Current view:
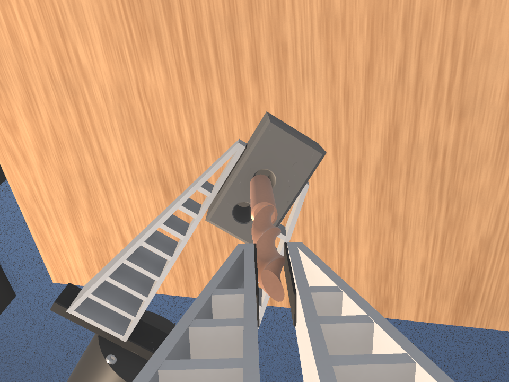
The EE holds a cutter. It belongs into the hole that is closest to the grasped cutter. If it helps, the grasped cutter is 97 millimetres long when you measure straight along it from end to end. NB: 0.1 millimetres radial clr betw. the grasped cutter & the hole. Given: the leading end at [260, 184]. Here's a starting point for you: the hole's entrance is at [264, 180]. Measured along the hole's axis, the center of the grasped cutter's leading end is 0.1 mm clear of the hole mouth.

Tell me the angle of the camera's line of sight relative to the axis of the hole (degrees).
14°

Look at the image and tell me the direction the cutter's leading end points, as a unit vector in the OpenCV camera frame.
[-0.02, -0.25, 0.97]

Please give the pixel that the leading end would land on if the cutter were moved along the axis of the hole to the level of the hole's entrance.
[260, 184]

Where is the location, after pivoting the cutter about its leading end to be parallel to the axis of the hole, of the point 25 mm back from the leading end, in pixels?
[262, 200]

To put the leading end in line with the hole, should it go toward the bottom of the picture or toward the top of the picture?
up

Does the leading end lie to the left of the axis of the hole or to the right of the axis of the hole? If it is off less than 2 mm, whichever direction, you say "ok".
ok

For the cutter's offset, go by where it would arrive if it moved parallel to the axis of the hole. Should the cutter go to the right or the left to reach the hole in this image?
The right
